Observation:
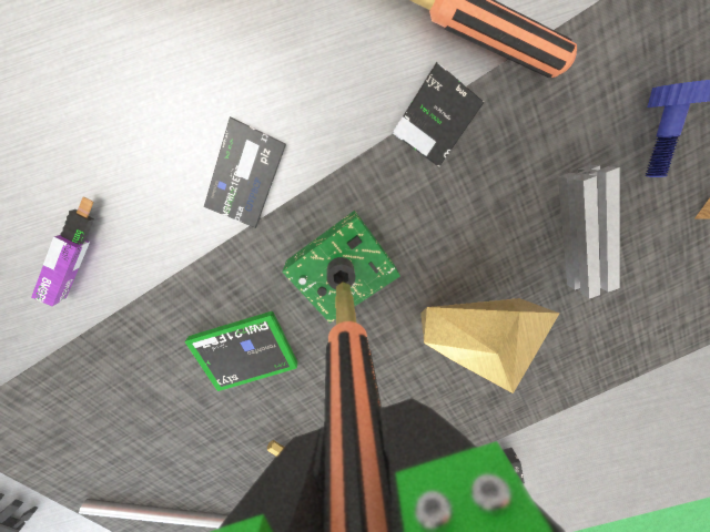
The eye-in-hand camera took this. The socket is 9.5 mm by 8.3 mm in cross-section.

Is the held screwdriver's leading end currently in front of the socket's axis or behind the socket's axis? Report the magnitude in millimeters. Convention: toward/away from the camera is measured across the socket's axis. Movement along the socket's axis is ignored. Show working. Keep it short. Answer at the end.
Tip at (343, 289), socket at (341, 277)
Gap along the axis ≈ 10.8 mm
Pushed straight in, it lands at (342, 280)
Its miss has a component of 2.4 px away from the viewer
Scale that way ≈ 1.61 px/mm
Offset = 2.4 / 1.61 = 1.5 mm
Final answer: Behind, 1.5 mm
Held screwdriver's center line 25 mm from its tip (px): (345, 314)
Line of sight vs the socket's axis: 25 degrees
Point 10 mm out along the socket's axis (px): (341, 286)
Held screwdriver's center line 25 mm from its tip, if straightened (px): (345, 314)
